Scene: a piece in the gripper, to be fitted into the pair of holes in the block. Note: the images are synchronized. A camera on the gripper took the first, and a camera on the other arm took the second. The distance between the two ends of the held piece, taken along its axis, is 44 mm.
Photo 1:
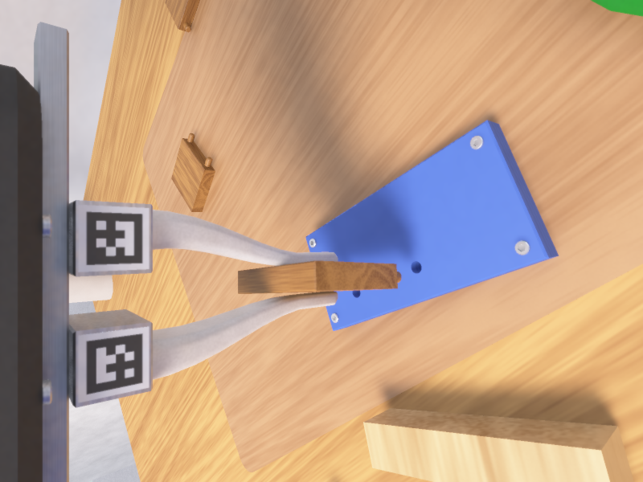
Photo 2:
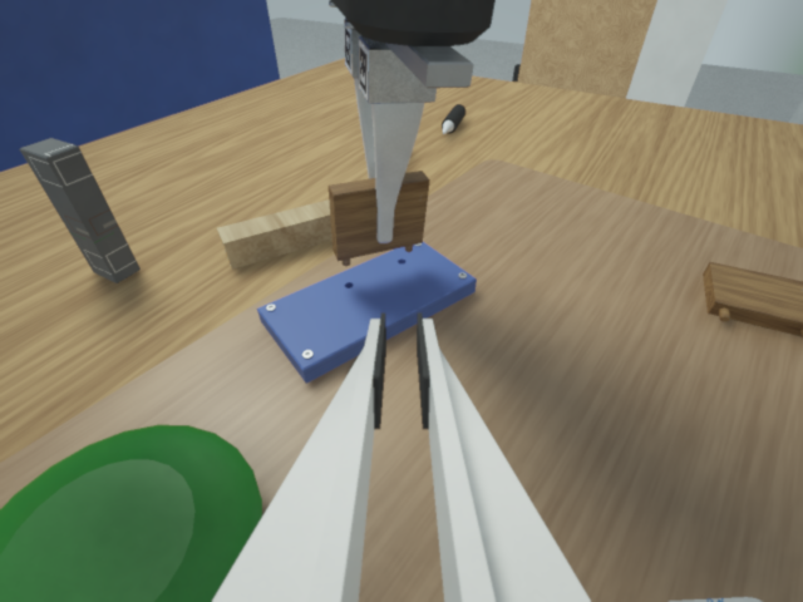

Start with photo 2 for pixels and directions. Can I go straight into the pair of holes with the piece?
Not yet. Swing the piece's tail end 3° to the left and 5° away from the viewer, pivoting on its leading end. Turn it 15° anticlockwise, as seen from its tail end. Move the piece 1.5 mm to the left and 1.4 mm away from the viewer. Then guide it straight in.
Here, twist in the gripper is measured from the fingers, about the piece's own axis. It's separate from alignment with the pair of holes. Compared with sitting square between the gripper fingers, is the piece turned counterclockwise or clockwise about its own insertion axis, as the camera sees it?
Counterclockwise
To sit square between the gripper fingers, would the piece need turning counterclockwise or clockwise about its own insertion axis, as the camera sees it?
Clockwise
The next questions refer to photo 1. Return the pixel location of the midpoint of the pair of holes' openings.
[384, 280]
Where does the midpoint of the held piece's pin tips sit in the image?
[363, 279]
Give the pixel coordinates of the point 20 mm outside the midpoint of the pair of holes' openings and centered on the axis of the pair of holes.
[351, 286]
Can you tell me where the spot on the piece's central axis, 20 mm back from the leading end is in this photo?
[326, 279]
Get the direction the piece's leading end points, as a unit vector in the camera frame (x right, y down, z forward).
[0.76, 0.06, 0.65]
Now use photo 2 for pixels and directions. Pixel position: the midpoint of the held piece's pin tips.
[378, 257]
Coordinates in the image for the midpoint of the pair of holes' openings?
[376, 273]
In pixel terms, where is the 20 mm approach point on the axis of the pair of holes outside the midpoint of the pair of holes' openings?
[374, 242]
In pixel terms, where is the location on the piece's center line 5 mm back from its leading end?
[378, 250]
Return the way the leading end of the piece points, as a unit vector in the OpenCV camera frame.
[-0.06, 0.69, 0.73]
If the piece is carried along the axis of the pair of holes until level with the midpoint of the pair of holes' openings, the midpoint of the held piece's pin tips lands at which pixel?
[379, 274]
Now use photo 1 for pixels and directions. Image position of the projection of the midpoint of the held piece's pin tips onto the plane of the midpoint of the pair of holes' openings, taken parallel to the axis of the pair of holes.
[381, 276]
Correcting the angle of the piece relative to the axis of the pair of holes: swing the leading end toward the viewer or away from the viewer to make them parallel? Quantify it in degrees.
1° away
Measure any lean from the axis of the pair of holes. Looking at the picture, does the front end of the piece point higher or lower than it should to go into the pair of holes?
lower
